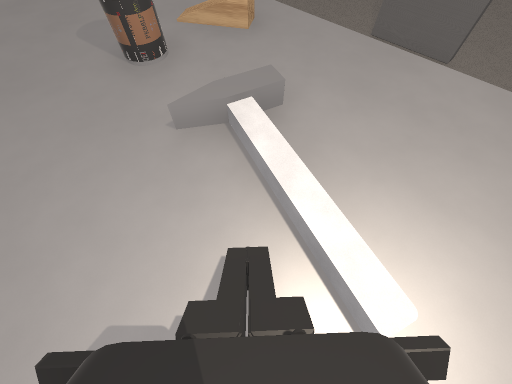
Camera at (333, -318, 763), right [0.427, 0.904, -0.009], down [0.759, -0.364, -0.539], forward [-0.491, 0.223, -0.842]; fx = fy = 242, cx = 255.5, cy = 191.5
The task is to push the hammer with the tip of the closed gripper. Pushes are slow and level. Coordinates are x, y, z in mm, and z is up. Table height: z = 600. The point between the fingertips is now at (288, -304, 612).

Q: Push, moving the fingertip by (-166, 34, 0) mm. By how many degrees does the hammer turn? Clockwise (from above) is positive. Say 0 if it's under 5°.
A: 28

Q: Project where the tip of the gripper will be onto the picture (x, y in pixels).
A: (211, 94)

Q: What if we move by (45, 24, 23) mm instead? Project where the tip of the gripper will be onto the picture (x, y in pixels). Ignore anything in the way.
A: (331, 306)

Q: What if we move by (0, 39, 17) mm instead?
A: (305, 223)

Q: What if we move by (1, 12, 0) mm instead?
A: (265, 252)

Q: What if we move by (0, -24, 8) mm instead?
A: (210, 272)
